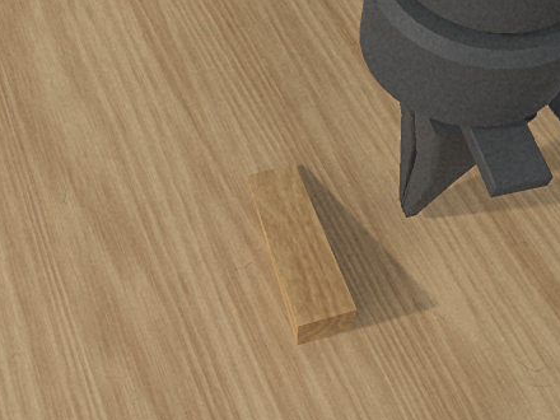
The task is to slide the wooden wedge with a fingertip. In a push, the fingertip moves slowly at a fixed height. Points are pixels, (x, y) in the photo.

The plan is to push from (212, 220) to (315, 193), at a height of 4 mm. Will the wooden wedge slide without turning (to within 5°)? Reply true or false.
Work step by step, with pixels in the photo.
In the photo, it goes mostly right.
The center of mass is at (303, 264).
The push's line passes above the center of mass.
Pushing right, above the center of mass, turns it clockwise.
Answer: false
